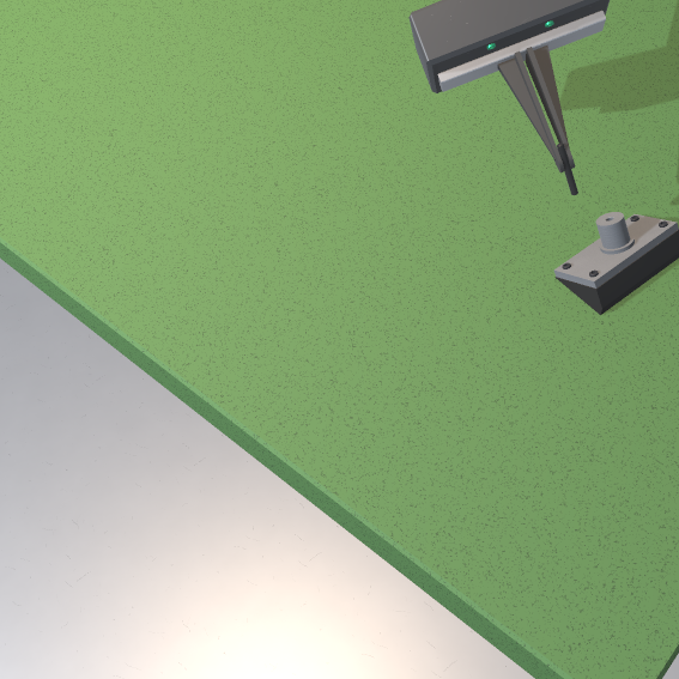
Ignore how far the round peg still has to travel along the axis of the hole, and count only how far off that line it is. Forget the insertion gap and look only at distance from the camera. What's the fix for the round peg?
Move it away from the camera.
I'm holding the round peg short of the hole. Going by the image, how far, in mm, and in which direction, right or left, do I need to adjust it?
14.5 mm, right
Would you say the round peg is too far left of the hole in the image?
Yes
